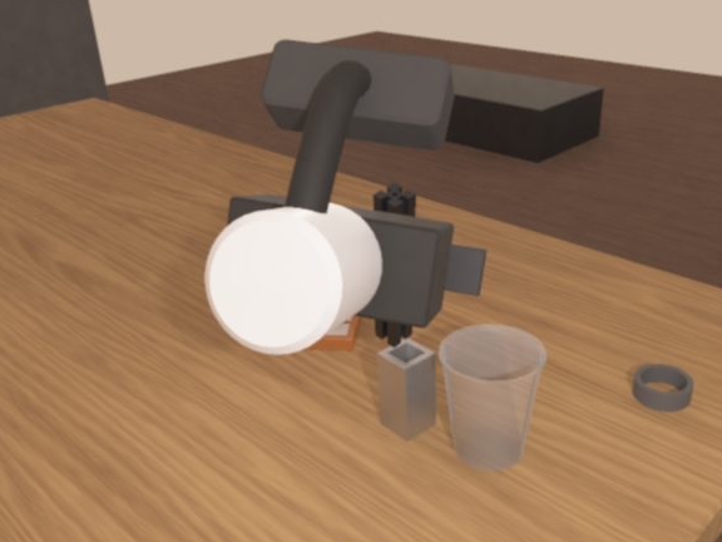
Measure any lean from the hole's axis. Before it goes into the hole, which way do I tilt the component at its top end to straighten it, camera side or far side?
Far side
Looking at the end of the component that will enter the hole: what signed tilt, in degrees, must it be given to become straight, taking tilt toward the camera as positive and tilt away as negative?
13°
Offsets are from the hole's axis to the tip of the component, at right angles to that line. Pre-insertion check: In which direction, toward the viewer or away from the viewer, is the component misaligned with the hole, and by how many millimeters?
Away from the viewer, 4.0 mm
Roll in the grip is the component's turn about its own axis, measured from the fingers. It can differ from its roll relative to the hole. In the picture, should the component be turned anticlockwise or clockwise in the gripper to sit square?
anticlockwise
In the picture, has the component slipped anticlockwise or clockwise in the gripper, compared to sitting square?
clockwise
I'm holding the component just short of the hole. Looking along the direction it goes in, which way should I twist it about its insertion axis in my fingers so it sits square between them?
Counterclockwise
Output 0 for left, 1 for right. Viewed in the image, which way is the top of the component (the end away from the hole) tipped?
1
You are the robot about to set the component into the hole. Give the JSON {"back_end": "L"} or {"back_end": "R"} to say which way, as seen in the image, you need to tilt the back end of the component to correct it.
{"back_end": "L"}
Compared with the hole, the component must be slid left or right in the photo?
Right
